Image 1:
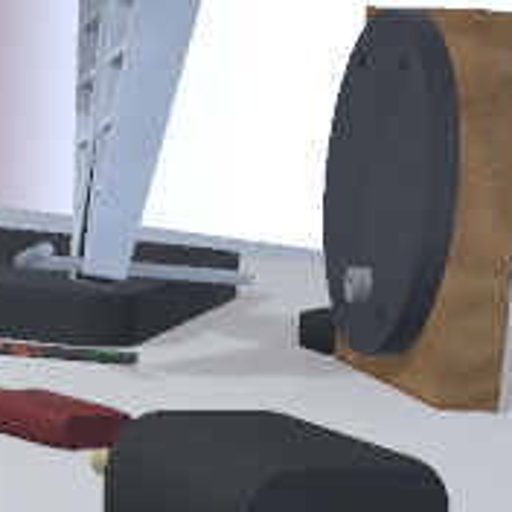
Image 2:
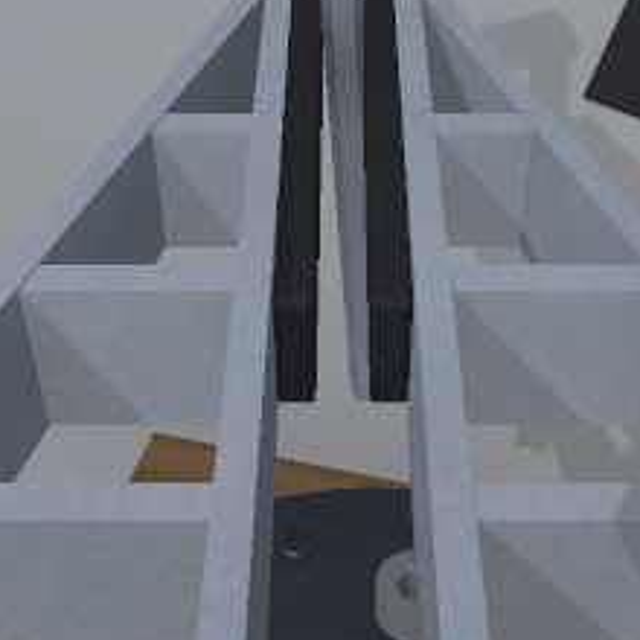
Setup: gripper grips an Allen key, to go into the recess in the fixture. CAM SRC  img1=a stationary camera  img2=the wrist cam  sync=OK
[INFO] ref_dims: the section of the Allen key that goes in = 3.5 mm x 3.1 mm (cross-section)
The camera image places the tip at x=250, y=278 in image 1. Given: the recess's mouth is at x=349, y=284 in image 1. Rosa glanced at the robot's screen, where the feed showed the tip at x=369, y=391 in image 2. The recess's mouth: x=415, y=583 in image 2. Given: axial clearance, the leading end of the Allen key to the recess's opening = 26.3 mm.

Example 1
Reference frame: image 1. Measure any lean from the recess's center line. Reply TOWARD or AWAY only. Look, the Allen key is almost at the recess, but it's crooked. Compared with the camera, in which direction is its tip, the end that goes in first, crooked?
AWAY
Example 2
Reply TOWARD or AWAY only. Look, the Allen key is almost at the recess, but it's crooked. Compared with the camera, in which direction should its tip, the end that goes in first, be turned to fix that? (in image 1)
TOWARD
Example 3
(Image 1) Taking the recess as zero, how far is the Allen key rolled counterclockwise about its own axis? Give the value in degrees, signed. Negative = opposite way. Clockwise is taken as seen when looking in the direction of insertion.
13
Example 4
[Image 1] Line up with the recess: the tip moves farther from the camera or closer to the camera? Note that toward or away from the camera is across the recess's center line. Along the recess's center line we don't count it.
farther
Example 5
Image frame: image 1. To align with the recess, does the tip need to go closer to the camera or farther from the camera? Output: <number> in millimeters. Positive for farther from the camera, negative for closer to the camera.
6.1
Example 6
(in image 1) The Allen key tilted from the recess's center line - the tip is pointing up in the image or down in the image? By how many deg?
1° down
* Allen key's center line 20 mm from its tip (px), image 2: x=357, y=223
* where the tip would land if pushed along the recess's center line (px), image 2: x=359, y=574
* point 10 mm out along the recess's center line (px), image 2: x=421, y=518
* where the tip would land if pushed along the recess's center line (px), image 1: x=357, y=285
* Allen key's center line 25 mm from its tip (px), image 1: x=149, y=270
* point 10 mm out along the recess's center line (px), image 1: x=309, y=281
